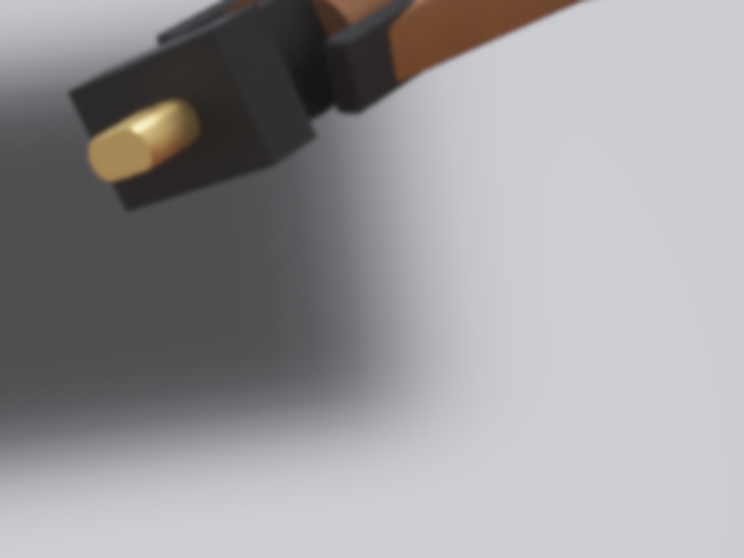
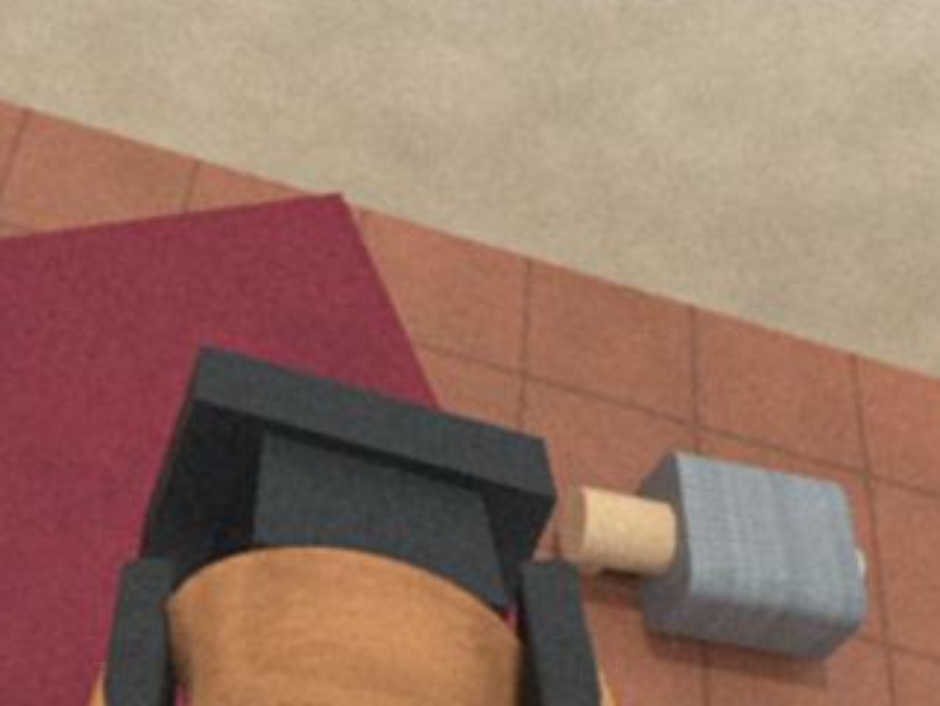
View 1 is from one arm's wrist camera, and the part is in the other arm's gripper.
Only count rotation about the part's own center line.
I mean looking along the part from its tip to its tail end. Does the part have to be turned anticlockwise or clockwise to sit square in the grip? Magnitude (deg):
clockwise, 18°
